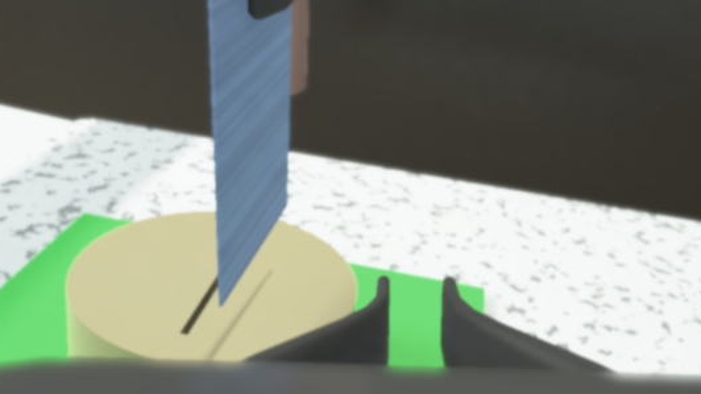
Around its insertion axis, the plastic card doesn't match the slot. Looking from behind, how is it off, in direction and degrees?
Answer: Clockwise by 4.0°
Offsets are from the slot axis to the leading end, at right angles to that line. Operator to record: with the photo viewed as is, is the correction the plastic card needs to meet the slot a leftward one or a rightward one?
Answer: Leftward
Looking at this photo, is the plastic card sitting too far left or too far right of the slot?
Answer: It's sitting too far right.
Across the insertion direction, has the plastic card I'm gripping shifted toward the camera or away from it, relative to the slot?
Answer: It has shifted toward the camera.
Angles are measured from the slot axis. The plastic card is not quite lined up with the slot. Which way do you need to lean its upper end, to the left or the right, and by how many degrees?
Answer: To the right, 3.9°
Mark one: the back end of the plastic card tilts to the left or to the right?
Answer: left
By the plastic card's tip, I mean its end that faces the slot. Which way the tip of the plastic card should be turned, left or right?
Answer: It should be turned to the left.
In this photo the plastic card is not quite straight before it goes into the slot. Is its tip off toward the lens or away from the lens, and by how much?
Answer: Away from the lens, 4.2°
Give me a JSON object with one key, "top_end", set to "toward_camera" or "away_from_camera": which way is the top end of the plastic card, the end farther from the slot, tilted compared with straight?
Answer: {"top_end": "toward_camera"}
